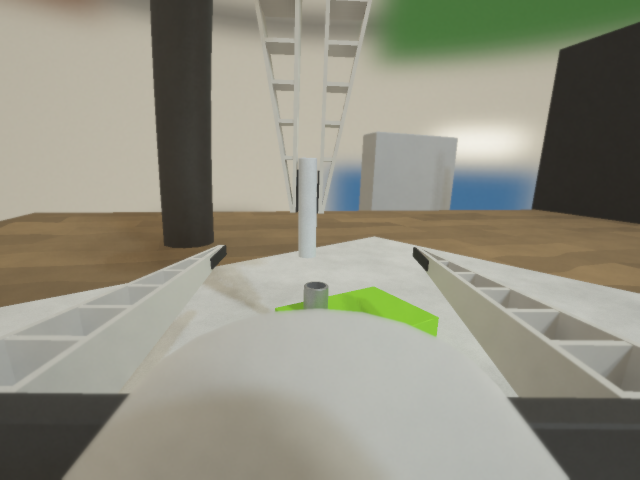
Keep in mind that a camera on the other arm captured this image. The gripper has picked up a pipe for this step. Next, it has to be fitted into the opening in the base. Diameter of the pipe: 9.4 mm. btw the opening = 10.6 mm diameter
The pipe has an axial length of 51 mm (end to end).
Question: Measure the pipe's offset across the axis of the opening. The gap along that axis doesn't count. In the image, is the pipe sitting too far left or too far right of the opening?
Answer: Left
